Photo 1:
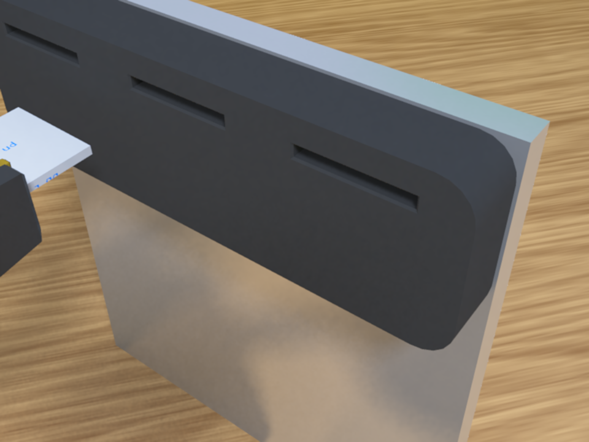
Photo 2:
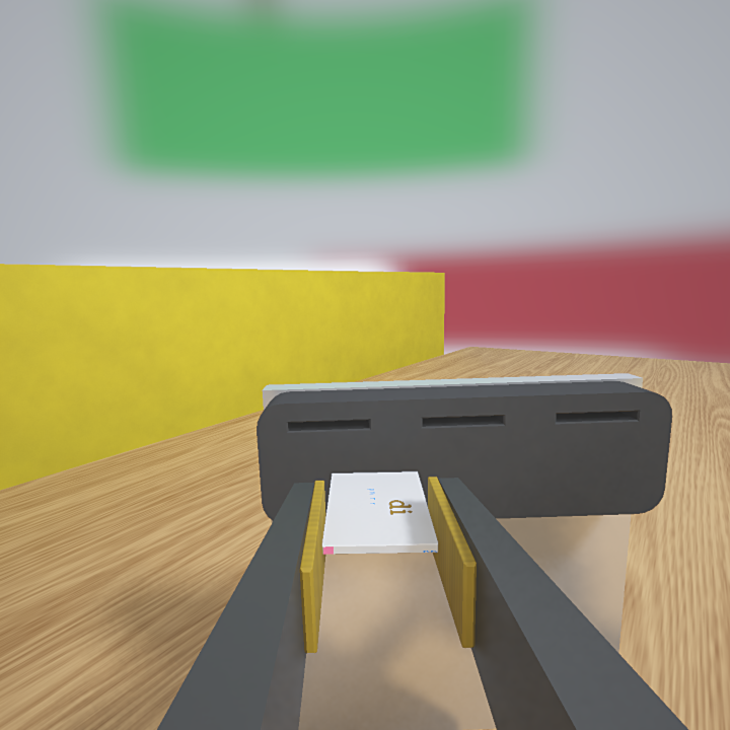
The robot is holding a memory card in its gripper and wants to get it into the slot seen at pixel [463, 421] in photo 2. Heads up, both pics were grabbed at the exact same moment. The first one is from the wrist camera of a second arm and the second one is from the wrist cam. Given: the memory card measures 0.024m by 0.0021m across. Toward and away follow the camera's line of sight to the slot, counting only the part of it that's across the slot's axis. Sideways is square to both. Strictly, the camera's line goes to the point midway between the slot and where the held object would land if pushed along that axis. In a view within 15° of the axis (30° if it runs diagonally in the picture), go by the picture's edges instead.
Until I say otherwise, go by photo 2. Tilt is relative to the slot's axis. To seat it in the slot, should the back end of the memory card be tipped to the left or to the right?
right
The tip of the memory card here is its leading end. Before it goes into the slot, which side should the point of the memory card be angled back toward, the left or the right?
It should be angled back toward the left.
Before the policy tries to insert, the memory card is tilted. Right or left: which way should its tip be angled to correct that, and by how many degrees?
Left, 2.1 degrees
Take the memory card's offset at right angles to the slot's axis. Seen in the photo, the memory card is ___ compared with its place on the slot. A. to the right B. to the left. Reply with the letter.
B
